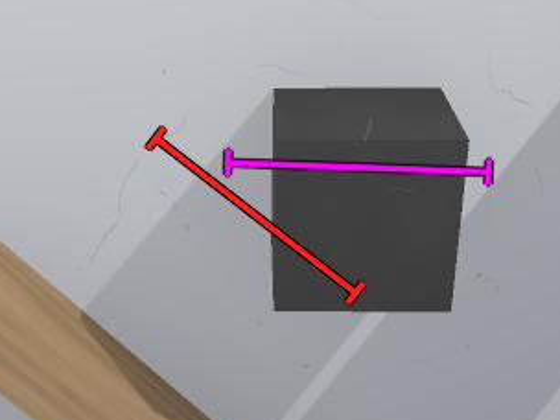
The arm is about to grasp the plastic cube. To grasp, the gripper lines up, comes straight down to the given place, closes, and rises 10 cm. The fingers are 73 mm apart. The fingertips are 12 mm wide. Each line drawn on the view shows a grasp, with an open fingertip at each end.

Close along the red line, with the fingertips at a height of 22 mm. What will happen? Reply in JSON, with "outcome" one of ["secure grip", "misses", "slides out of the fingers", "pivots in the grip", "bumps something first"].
{"outcome": "bumps something first"}
